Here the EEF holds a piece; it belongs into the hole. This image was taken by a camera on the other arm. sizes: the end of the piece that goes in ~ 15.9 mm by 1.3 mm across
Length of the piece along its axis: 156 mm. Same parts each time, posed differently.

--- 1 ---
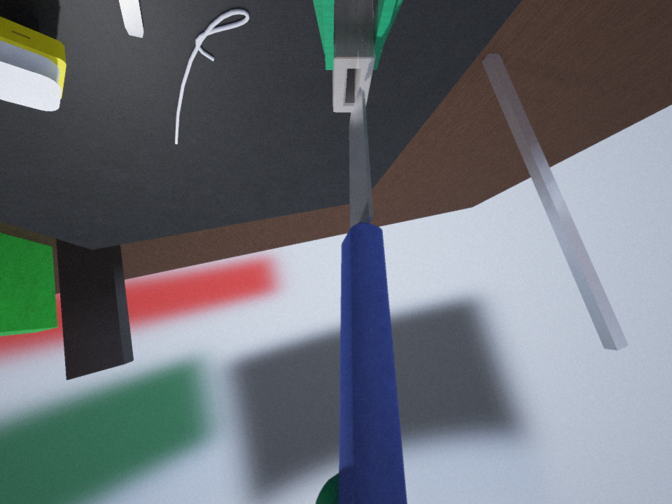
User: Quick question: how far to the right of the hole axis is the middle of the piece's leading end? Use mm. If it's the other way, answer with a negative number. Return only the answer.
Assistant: 1.9

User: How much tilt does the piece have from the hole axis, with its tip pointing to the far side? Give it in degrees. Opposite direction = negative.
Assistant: 21

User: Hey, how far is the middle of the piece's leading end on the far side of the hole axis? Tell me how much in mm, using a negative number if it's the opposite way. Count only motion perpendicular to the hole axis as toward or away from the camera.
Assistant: -3.1

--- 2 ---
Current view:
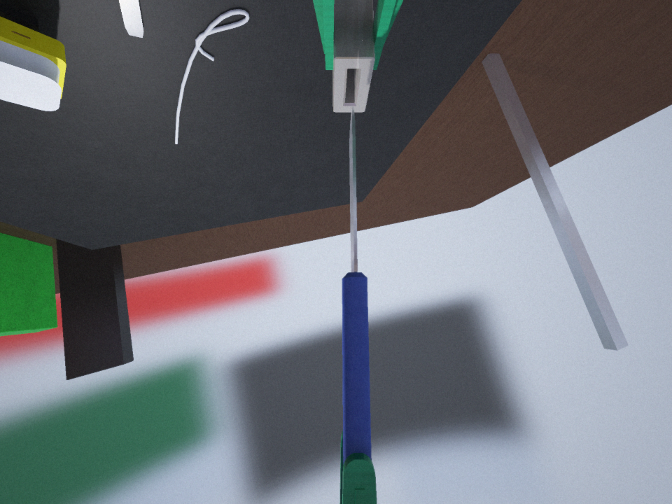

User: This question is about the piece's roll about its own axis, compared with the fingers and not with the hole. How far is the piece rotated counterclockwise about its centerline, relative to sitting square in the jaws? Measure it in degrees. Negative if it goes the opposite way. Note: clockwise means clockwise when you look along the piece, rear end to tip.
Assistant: 0

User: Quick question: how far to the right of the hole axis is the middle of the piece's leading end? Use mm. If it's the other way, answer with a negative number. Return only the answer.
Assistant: 0.0

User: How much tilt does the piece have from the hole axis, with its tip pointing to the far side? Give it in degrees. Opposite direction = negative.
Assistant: 0

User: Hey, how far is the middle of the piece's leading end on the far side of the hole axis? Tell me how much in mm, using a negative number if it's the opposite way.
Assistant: 0.0

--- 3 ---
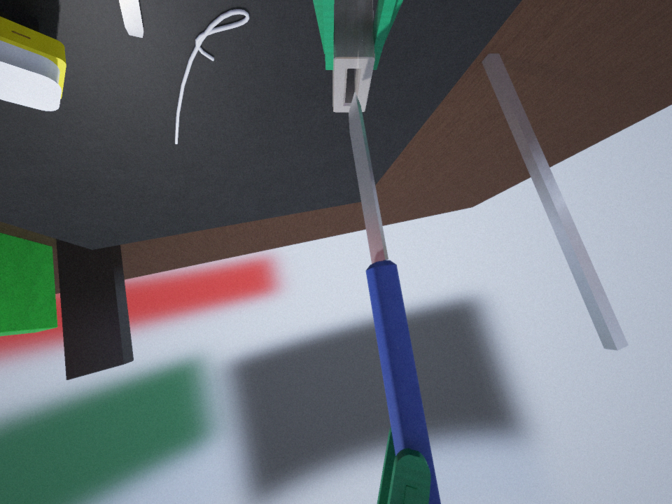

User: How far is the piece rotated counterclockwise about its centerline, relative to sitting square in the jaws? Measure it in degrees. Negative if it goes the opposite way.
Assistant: -15

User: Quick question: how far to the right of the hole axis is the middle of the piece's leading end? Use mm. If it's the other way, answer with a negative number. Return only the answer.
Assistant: 0.2

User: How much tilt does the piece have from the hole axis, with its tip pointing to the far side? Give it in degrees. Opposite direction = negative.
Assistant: 0

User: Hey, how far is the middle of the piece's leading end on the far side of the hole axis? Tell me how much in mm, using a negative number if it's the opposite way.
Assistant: -3.9

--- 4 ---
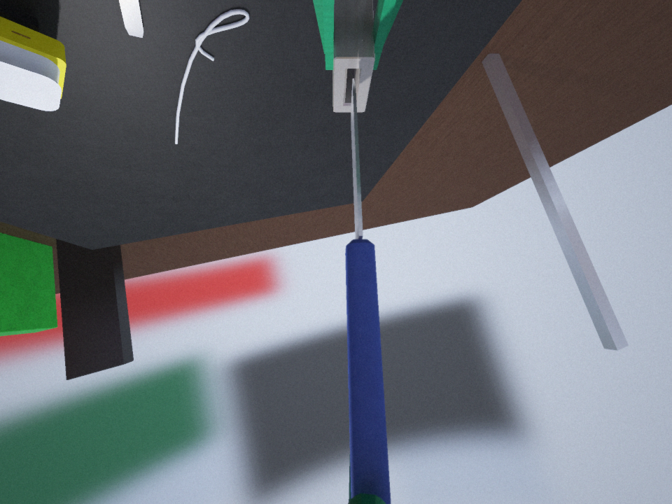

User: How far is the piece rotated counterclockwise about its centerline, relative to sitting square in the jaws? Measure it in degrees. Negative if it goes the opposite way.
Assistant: -6

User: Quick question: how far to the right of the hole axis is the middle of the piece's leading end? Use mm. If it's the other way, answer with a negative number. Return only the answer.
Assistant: 0.5

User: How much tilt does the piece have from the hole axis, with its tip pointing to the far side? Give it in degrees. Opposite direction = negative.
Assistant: 9

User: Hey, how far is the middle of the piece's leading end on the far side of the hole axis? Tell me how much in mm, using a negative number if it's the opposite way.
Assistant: -4.8

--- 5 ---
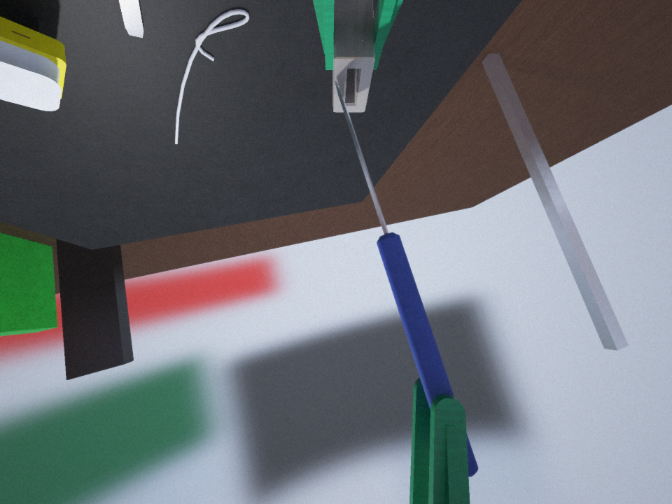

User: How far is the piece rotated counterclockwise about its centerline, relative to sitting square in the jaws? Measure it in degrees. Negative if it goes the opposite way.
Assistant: 18

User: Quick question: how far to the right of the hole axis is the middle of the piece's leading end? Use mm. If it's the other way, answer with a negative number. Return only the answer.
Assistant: -5.6

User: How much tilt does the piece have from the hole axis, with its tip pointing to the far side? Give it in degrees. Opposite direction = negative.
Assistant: -2

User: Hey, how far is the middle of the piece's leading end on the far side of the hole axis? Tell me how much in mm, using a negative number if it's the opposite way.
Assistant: -0.7

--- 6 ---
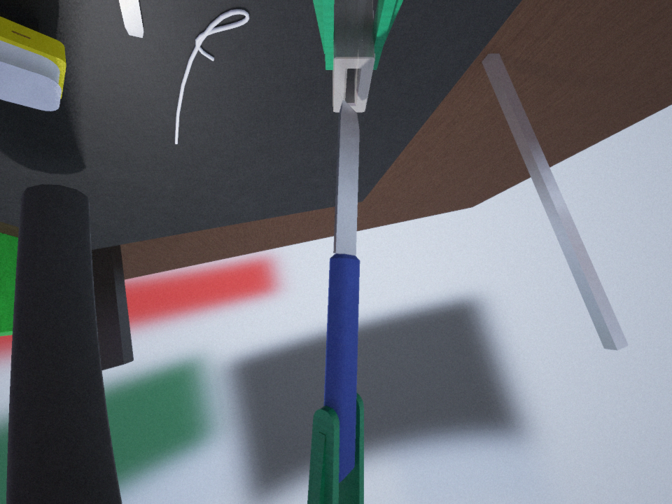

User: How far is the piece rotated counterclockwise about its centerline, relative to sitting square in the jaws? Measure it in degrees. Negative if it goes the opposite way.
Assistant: -1

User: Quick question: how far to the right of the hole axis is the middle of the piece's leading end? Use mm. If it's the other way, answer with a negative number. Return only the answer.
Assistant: -0.7

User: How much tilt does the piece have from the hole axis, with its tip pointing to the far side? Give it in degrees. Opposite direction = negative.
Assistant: -3

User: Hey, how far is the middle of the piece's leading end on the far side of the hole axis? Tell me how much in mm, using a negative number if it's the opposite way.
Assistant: 5.1

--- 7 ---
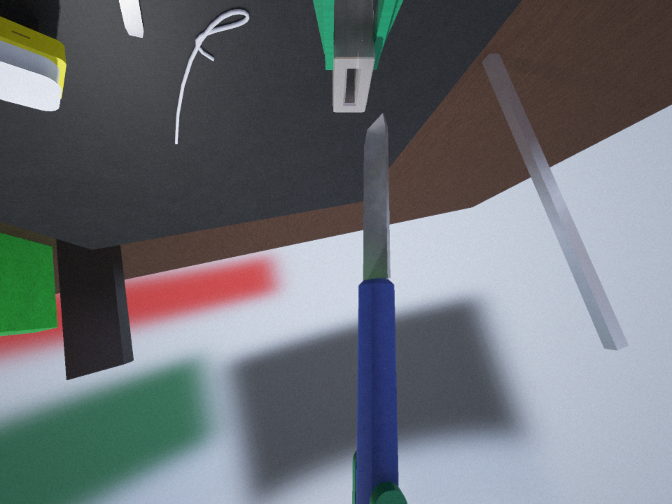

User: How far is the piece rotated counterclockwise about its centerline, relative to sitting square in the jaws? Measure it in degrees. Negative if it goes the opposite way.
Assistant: -15

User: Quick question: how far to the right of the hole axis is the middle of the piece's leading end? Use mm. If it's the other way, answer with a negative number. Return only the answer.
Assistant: 10.1

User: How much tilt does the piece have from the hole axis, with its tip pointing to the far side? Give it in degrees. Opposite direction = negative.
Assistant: 4

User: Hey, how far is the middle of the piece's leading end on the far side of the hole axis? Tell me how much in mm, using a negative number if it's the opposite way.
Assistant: 1.6

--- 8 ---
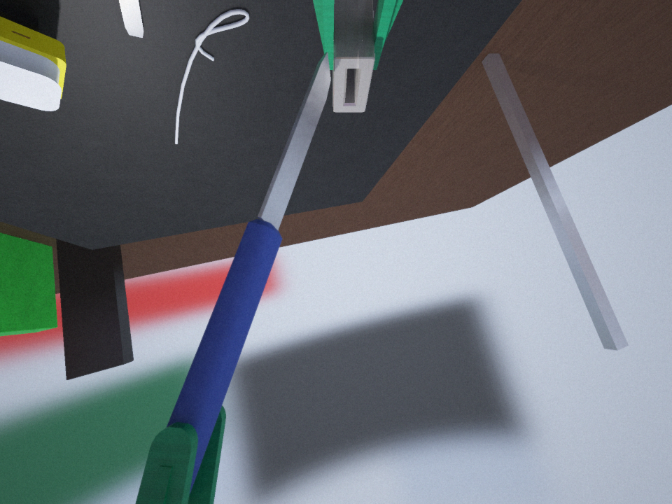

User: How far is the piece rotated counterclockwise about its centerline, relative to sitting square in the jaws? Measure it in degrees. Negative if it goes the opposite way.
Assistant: 5

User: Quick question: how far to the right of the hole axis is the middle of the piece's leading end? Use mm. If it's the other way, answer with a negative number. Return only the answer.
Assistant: -9.5

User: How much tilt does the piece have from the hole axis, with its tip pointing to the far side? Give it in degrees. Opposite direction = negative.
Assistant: 4

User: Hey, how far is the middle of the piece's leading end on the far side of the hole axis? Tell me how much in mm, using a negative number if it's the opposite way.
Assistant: -13.6
